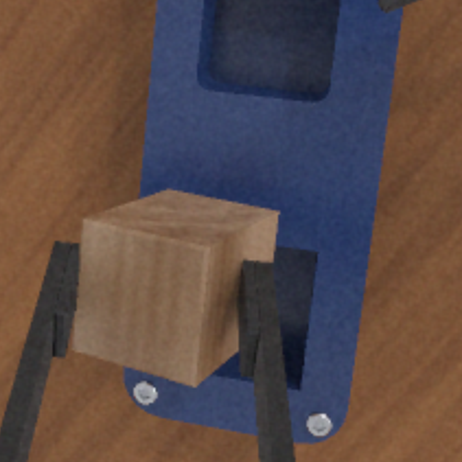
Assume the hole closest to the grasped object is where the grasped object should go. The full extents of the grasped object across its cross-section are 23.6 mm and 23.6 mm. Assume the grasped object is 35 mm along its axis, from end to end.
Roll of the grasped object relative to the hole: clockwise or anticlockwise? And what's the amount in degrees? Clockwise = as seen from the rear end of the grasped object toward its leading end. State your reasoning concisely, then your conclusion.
Across its leading end, its midline runs from (211, 309) to (223, 202)
Matched to the hole, that would run from (211, 309) to (223, 202)
So it's rolled about 0°
Answer: 0 deg
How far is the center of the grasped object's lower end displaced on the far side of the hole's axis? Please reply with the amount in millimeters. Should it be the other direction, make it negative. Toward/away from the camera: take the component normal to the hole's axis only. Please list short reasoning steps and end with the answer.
Leading end at (217, 256), hole at (236, 310)
Gap along the axis ≈ 8.3 mm
Pushed straight in, it lands at (222, 246)
Its miss has a component of 54.2 px nearer to the camera
Scale that way ≈ 4.54 px/mm
Offset = 54.2 / 4.54 = 11.9 mm
Answer: -11.9
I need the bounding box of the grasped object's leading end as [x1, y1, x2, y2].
[161, 192, 276, 323]
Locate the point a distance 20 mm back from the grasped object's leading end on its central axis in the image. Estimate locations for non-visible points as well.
(174, 280)
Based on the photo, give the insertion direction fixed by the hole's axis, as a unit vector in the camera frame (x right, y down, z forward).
[0.21, -0.15, 0.97]
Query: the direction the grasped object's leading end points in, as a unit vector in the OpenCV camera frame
[0.46, -0.10, 0.88]
